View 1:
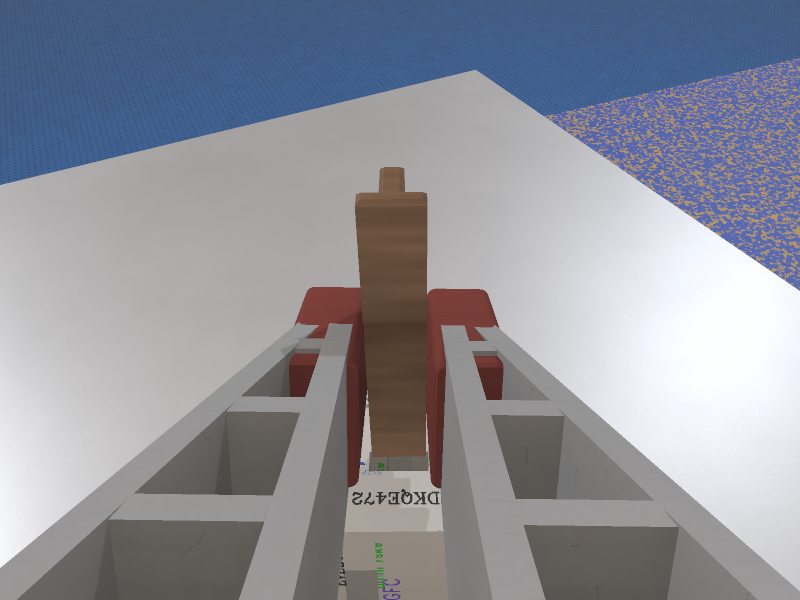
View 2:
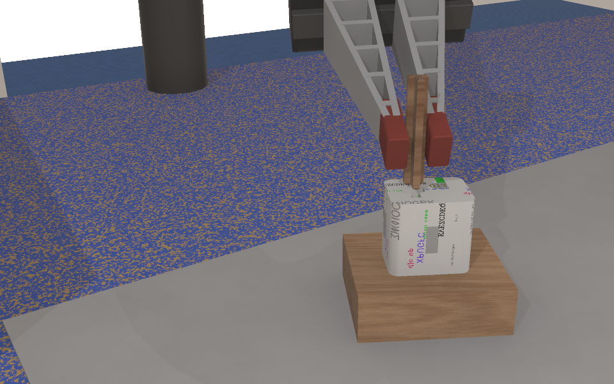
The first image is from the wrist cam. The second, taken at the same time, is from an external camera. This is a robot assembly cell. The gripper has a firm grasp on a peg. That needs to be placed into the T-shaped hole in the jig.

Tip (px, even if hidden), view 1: (399, 437)
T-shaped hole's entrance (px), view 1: (399, 446)
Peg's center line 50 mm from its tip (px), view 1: (392, 208)
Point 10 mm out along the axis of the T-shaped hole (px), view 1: (398, 411)
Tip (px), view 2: (414, 185)
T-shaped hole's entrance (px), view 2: (414, 193)
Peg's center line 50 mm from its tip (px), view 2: (419, 85)
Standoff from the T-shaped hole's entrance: 3 mm
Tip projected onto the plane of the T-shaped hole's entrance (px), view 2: (413, 192)
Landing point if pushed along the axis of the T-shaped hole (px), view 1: (399, 449)
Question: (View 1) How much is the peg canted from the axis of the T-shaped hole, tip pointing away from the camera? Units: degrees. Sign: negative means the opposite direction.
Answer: 0
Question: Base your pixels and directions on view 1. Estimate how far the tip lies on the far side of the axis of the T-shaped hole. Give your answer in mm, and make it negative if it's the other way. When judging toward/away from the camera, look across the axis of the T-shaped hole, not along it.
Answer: -1
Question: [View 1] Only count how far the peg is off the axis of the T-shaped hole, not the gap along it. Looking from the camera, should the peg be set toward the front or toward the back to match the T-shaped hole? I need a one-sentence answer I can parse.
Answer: It should be set toward the back.
